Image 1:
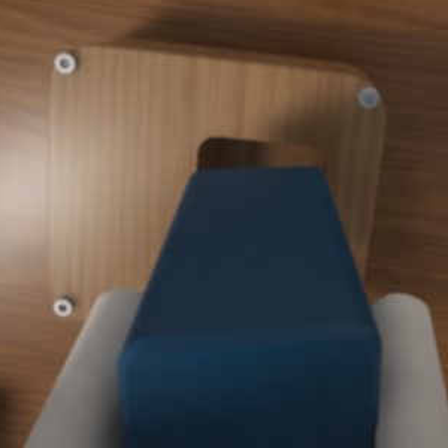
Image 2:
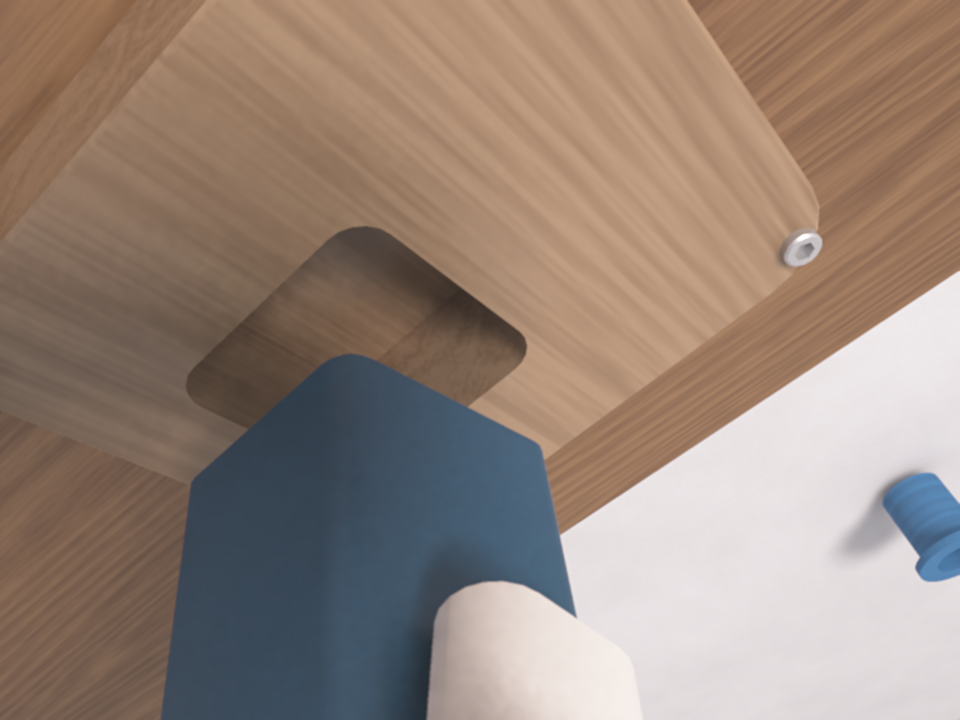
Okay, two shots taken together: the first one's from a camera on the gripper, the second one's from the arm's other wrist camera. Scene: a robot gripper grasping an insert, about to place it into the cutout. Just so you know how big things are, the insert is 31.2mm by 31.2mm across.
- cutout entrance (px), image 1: [258, 202]
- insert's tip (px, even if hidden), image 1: [258, 228]
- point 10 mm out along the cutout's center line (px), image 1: [252, 219]
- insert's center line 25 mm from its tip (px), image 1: [257, 294]
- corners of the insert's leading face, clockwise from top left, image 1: [193, 172], [320, 168], [318, 278], [198, 285]
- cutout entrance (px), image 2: [364, 368]
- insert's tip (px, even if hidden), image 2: [369, 463]
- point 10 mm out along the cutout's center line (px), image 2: [376, 425]
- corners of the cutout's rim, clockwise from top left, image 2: [168, 391], [358, 210], [541, 348], [368, 485]
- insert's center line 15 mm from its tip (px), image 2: [373, 579]
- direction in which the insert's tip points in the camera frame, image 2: [-0.12, -0.74, 0.66]
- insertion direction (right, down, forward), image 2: [-0.24, -0.67, 0.70]
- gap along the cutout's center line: 14.4 mm
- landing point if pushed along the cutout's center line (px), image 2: [352, 379]
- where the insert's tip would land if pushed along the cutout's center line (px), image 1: [266, 203]
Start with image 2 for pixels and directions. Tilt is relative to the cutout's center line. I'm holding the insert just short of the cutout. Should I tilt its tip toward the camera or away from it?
Away from the camera.
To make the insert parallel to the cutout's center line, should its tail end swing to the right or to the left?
right
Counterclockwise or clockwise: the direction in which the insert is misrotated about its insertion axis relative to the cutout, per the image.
counterclockwise
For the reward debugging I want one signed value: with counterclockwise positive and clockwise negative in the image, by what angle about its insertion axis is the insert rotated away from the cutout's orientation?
6°
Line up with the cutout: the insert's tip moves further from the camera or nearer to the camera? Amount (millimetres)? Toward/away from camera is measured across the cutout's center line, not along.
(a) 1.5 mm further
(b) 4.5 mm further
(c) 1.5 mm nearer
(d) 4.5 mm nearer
c
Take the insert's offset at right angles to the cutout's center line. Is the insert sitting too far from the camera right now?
Yes
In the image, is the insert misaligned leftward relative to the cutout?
Yes
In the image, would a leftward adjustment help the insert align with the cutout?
No
